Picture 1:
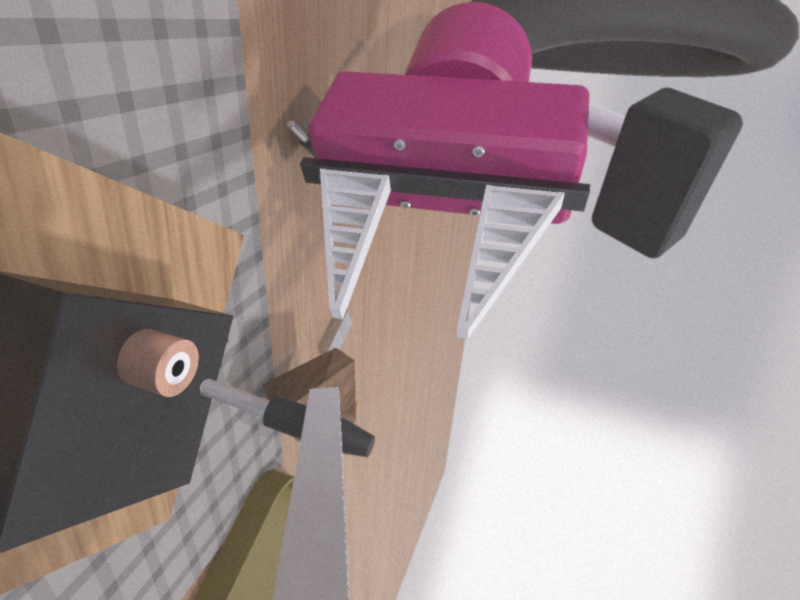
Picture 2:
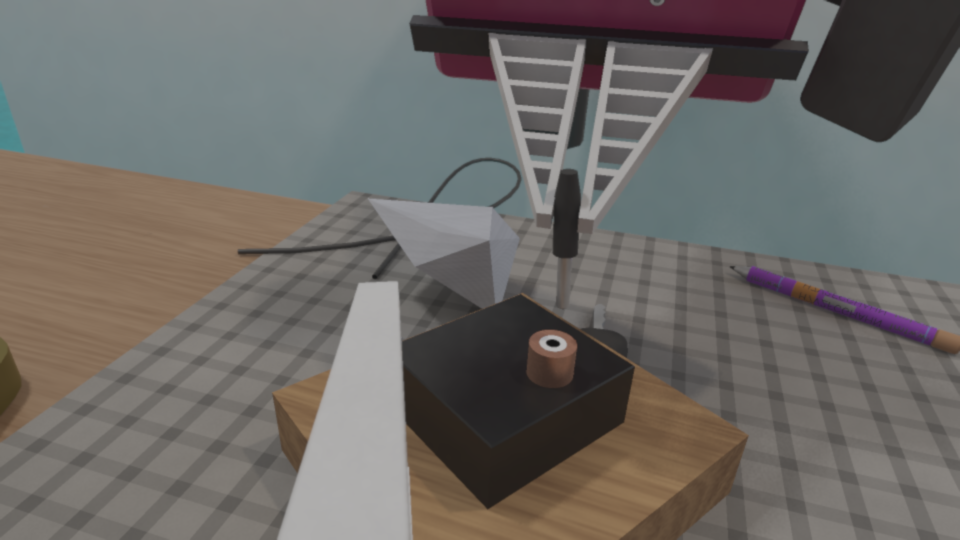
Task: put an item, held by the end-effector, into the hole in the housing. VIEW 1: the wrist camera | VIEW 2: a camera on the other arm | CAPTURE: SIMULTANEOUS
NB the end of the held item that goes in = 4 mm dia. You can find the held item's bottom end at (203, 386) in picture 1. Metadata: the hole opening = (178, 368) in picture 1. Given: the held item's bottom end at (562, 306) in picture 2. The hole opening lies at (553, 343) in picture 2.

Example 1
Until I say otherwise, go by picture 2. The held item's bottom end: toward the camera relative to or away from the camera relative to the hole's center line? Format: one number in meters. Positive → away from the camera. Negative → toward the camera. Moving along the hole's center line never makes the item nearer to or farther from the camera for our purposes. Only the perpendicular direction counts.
0.0037
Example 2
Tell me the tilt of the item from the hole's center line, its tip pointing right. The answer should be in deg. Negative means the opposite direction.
3
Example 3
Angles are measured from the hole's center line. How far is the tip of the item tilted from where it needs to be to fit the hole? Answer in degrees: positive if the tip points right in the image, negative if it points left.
+3°
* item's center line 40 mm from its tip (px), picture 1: (361, 443)
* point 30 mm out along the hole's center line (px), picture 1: (284, 402)
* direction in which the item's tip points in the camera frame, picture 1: [-0.94, -0.27, 0.22]
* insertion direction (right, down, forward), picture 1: [-0.94, -0.23, 0.26]
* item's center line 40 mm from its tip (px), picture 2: (568, 179)
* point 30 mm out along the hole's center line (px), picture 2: (562, 255)
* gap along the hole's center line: 0.0110 m
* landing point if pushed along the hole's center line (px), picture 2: (559, 337)
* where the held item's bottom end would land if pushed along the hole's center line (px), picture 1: (165, 373)
